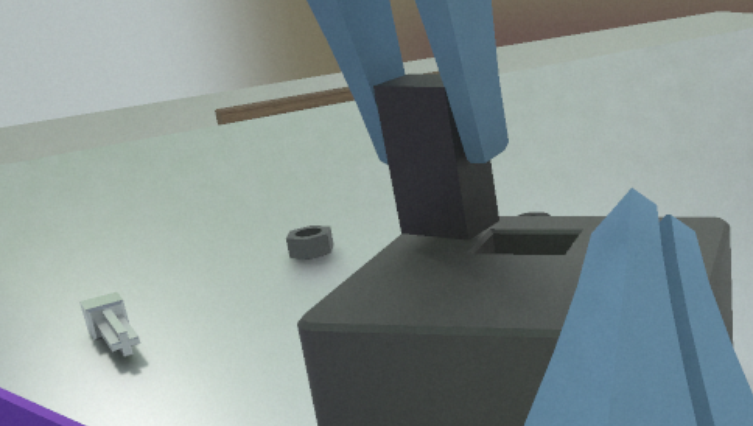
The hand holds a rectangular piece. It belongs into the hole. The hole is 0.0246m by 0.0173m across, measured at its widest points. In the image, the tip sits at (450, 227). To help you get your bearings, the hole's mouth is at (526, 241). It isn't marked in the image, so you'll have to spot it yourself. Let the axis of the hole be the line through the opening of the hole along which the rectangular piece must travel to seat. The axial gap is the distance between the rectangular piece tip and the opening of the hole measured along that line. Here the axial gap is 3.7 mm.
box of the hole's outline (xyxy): [470, 230, 579, 253]
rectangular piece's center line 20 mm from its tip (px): (438, 155)
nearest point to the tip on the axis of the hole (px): (524, 228)
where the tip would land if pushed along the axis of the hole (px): (452, 240)

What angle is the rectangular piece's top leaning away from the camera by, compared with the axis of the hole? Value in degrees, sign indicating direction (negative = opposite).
-1

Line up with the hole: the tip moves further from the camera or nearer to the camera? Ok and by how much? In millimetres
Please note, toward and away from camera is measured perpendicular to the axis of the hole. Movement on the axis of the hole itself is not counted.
7.9 mm nearer

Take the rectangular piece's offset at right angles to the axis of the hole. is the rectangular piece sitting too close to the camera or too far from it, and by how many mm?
too far from the camera, 7.9 mm

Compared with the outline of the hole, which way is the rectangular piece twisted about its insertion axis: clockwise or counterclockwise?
It's twisted clockwise.

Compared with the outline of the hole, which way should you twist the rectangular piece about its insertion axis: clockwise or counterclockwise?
Twist it counterclockwise.

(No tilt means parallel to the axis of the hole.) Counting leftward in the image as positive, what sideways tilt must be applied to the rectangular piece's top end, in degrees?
-2°

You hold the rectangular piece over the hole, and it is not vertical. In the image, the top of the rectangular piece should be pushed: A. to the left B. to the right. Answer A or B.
B
